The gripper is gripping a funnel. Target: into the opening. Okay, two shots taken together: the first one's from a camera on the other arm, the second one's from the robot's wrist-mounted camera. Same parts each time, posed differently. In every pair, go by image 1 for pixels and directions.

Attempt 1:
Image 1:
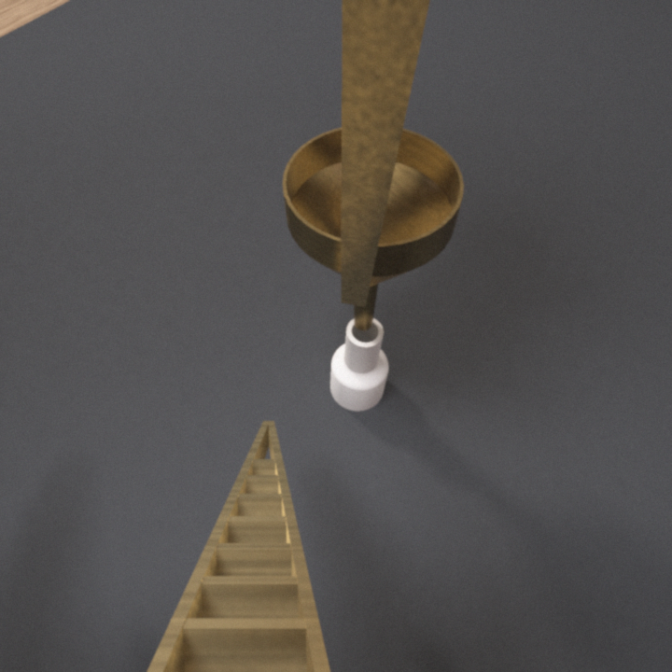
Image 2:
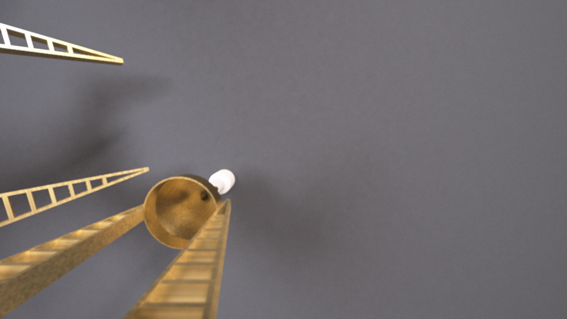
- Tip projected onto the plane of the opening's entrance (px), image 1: (363, 323)
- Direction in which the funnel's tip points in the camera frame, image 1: [0.00, 0.55, 0.83]

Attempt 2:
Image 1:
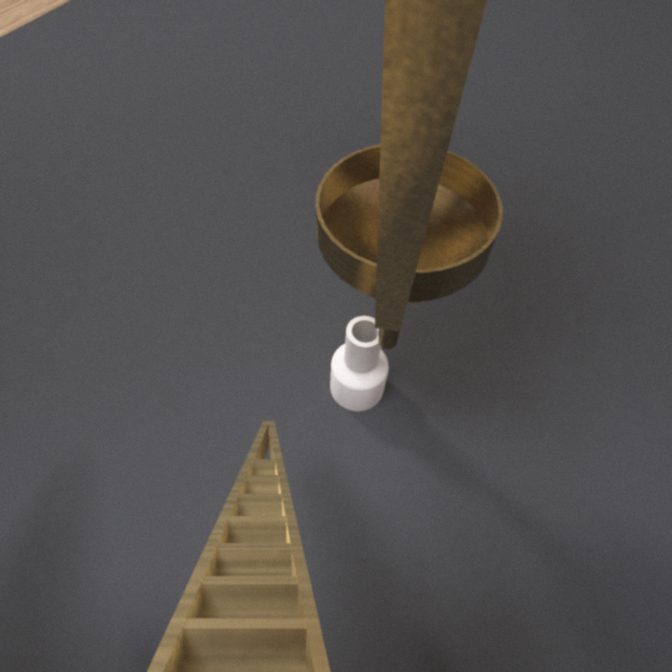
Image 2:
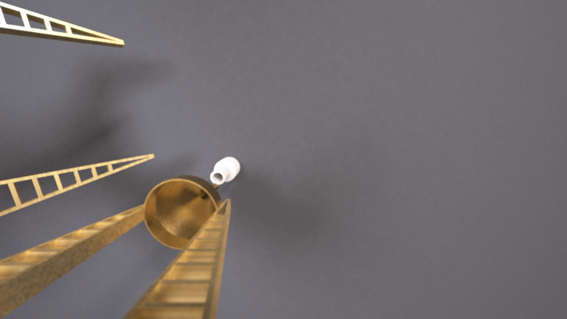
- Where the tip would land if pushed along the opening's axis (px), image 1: (387, 342)
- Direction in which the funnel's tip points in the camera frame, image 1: [0.00, 0.55, 0.83]

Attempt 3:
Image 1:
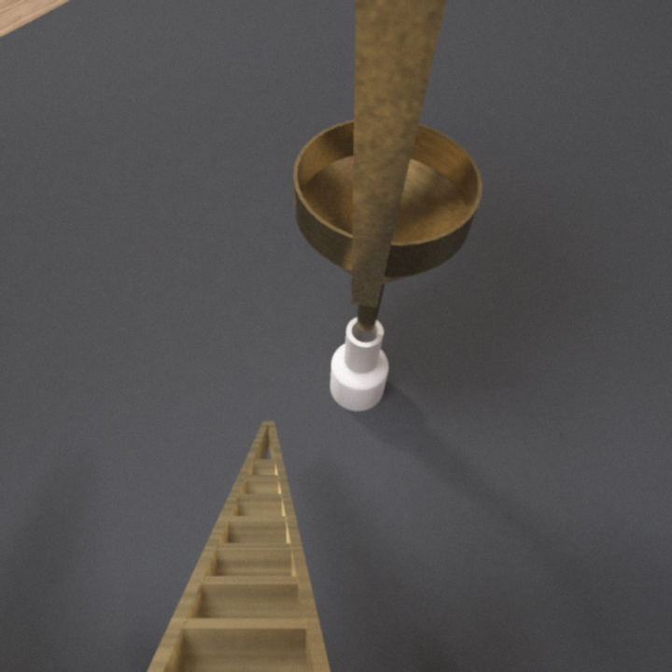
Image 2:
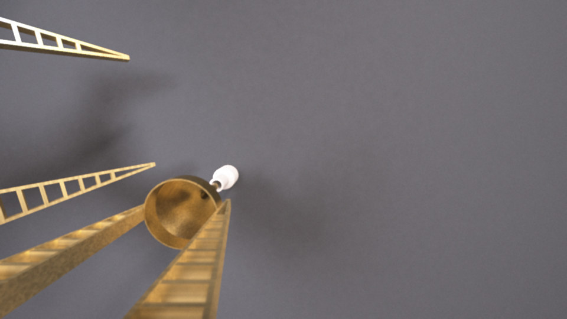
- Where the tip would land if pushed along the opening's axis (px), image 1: (365, 331)
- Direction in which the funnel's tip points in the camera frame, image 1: [-0.04, 0.54, 0.84]

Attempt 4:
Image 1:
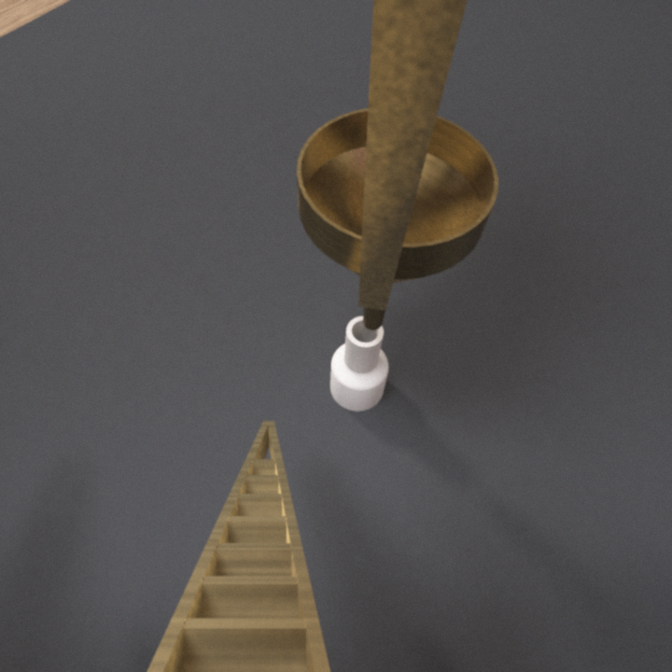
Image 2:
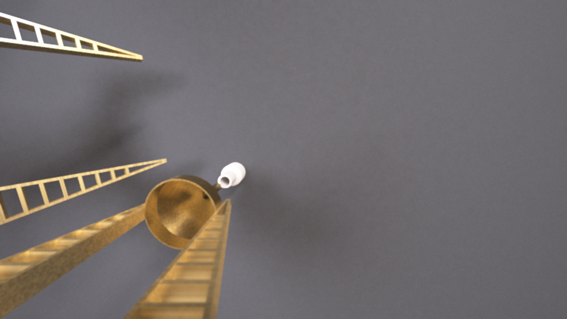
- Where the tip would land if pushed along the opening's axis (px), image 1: (369, 339)
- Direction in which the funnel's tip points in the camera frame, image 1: [-0.03, 0.52, 0.85]
